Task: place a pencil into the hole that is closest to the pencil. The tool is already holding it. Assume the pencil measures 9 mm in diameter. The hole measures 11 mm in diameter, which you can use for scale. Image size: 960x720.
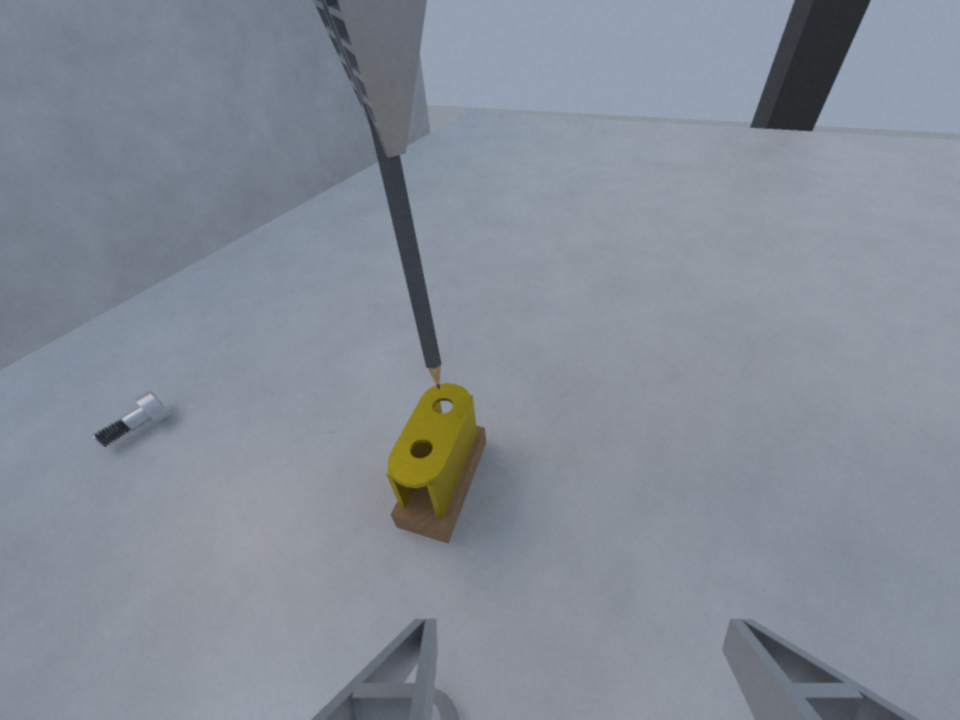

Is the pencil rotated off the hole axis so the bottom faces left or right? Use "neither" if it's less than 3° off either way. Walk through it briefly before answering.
Bottom at (438,388)
50 mm back along its center line: (421,306)
If it were straight, that would be at (423,311)
The difference has a component of 1.3 px left
At about 2.3 px/mm, that's 1.3 / 2.3 = 0.6 mm
Its upper end leans asin(0.6 / 50) = 1° that way, so its bottom points right
=> neither

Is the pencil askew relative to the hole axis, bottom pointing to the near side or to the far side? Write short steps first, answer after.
If it were straight, the pencil would be seen about 43° from end-on
It's seen about 48° from end-on
Its upper end leans 48 - 43 = 5° to the far side, so its bottom points to the near side
=> Near side
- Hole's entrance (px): (442,405)
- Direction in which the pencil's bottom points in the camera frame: [0.09, 0.77, 0.63]
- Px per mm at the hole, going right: 1.9
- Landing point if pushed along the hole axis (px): (441,403)
